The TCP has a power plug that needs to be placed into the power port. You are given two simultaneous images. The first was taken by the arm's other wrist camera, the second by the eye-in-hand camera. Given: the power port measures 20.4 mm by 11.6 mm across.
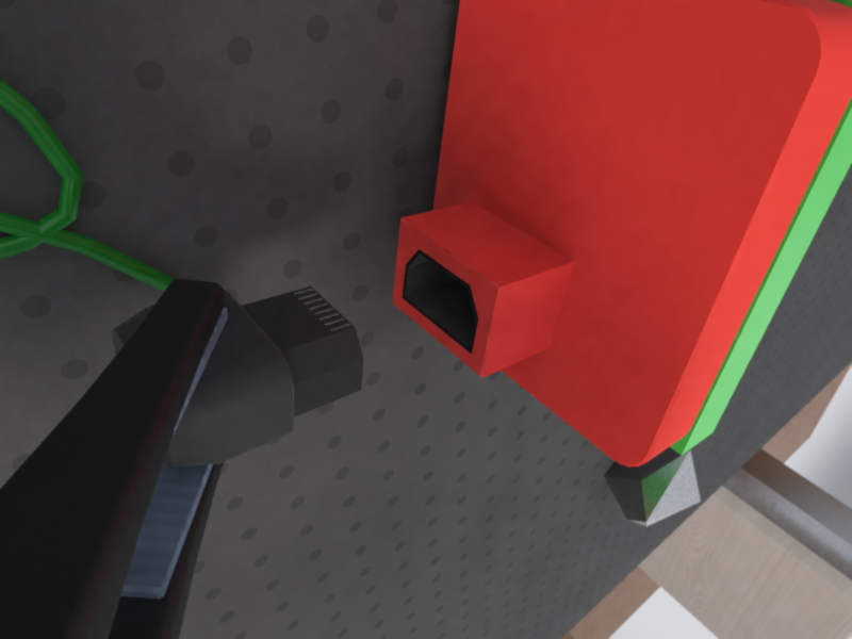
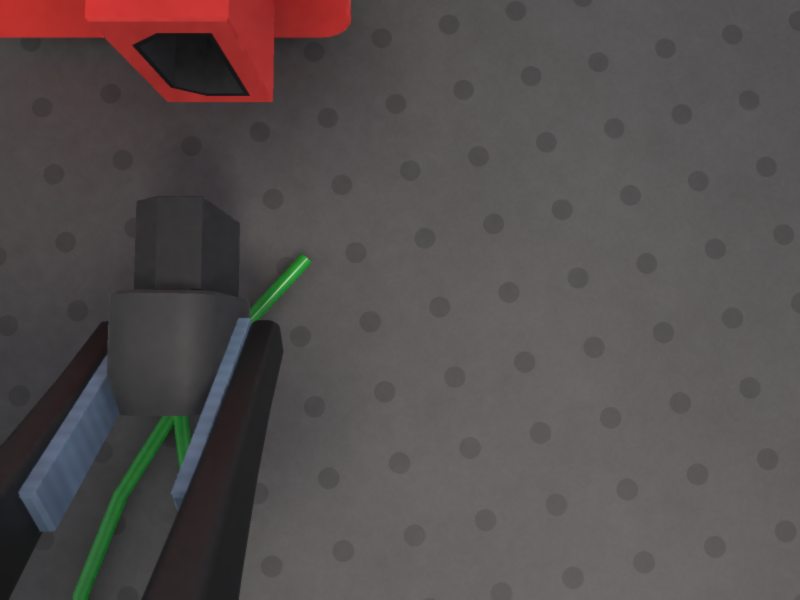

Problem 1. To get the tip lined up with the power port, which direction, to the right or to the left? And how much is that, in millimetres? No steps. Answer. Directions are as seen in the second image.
0.0 mm
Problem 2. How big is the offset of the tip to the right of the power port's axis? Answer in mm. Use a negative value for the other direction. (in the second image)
0.0
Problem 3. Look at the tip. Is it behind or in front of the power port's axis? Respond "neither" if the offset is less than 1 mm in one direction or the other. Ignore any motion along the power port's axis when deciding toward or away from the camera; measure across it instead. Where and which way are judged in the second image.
neither
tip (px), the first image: (332, 332)
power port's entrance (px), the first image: (439, 296)
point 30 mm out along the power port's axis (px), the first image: (300, 342)
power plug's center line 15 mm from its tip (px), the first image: (249, 359)
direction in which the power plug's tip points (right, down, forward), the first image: [0.78, -0.28, 0.56]
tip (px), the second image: (189, 210)
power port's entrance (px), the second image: (192, 67)
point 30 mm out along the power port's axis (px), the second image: (188, 247)
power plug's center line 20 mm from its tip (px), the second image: (186, 333)
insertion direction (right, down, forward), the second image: [0.00, -1.00, 0.07]
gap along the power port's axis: 23.9 mm
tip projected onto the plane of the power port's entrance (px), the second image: (192, 67)
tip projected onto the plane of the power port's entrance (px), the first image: (439, 296)
